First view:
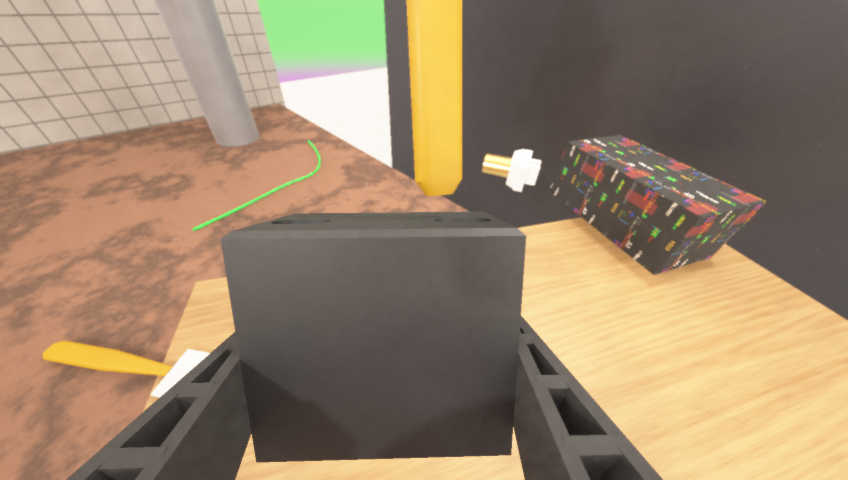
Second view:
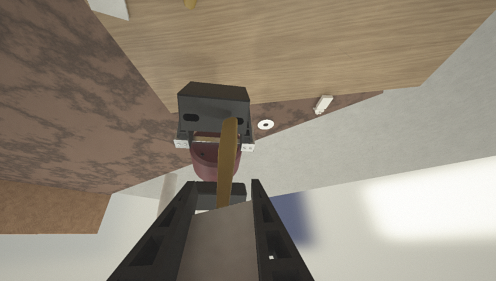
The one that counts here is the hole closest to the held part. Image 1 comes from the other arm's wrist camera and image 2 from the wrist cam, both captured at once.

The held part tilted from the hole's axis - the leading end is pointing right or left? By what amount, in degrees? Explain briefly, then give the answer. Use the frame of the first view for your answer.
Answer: Leading end at (439, 194)
30 mm back along its center line: (436, 70)
If it were straight, that would be at (439, 73)
The difference has a component of 3.1 px left
At about 4.04 px/mm, that's 3.1 / 4.04 = 0.8 mm
Its back end leans asin(0.8 / 30) = 2° that way, so its leading end points right
So: 2 degrees right

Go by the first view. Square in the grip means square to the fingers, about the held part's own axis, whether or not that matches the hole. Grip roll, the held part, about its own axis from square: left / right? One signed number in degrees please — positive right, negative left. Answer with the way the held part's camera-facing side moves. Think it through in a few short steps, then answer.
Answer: Across its leading end, its midline runs from (426, 195) to (452, 192)
Square in the fingers, that would run from (424, 195) to (453, 193)
So it's rolled about 19° right
So: 19

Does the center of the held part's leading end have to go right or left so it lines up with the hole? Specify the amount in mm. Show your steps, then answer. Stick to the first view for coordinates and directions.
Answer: Leading end at (439, 194), hole at (462, 219)
Gap along the axis ≈ 6.6 mm
Pushed straight in, it lands at (439, 218)
Its miss has a component of 23.5 px left
Scale that way ≈ 3.69 px/mm
Offset = 23.5 / 3.69 = 6.4 mm
So: 6.4 mm right

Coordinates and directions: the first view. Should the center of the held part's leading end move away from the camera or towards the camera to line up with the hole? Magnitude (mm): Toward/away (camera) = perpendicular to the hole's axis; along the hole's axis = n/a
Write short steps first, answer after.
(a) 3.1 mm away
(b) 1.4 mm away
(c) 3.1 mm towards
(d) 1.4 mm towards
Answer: The first view: leading end at (439, 194), hole at (462, 219)
The second view: leading end at (230, 119), hole at (236, 121)
Let g be the gap along the axis, d the offset away from the first view's camera, and s the offset to the right in the first view
s ≈ -6.4 mm
In the first view it looks 6.9 mm out along the axis: 0.99 g + 0.14 d + 0.01 s = 6.9
In the second view it looks -1.8 mm out along the axis: 0.39 g - 0.89 d + 0.25 s = -1.8
Solving: g = 6.6 mm, d = 3.1 mm
So: c

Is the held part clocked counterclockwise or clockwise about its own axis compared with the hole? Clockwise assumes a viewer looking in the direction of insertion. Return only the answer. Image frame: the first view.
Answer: counterclockwise

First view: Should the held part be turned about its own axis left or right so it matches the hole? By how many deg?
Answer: 25 degrees left

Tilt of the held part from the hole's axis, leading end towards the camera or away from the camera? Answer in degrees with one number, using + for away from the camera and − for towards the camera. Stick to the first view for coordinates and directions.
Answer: 5

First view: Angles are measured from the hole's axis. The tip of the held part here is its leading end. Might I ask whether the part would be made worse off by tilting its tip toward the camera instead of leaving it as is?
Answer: No

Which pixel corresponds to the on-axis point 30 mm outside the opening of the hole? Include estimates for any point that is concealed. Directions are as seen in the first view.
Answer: (465, 97)

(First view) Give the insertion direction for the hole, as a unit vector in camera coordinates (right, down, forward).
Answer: [0.01, 0.98, 0.21]

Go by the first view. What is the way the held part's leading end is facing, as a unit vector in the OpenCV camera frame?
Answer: [0.04, 0.96, 0.28]

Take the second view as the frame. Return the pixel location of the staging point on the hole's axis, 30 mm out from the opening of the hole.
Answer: (237, 135)

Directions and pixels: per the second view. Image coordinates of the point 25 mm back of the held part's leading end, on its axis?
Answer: (229, 133)

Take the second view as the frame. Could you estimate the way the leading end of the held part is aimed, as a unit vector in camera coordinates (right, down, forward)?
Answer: [-0.05, -0.56, 0.83]

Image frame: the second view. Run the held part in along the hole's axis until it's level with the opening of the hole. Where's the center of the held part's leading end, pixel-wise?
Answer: (230, 116)

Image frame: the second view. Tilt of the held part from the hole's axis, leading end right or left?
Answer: right
